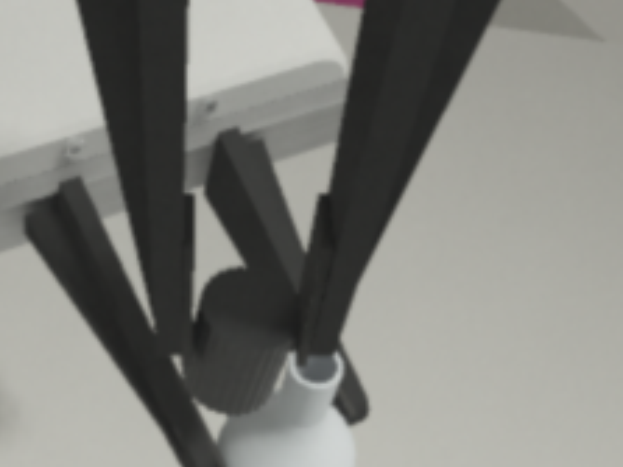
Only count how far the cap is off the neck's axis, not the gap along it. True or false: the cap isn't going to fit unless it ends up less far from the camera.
False

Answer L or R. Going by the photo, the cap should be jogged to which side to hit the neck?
R

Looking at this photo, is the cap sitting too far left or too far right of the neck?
It's sitting too far left.

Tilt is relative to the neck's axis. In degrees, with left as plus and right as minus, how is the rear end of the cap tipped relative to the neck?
-5°

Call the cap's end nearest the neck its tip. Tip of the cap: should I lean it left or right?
Right.
